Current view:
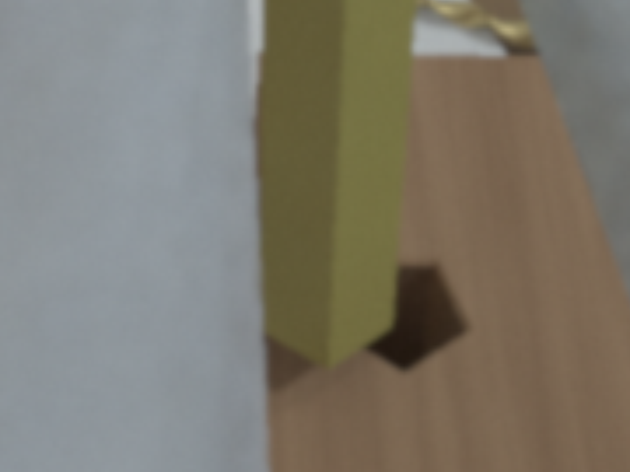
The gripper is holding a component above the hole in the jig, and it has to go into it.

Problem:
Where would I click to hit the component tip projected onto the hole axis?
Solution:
[402, 281]

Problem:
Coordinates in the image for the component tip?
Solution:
[324, 309]

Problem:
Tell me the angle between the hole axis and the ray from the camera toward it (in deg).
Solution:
37 deg

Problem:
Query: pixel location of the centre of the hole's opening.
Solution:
[398, 308]

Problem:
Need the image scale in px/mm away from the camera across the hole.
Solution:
7.4

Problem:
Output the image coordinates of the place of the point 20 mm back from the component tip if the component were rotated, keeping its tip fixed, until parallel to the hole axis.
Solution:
[336, 186]

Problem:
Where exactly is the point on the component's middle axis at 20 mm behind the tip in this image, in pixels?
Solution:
[329, 184]

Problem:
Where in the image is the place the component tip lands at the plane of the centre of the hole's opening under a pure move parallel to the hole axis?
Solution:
[321, 336]

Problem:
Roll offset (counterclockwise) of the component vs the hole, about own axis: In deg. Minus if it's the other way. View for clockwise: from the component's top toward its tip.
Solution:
1

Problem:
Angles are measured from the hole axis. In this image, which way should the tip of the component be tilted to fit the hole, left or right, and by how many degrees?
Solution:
Left, 2 degrees

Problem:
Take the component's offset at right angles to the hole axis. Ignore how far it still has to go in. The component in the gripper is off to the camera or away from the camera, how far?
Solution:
To the camera, 5.1 mm.

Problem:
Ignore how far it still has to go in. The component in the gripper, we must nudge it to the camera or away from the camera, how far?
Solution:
Away from the camera, 5.1 mm.

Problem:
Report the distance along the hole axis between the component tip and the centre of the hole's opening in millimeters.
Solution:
4.7 mm
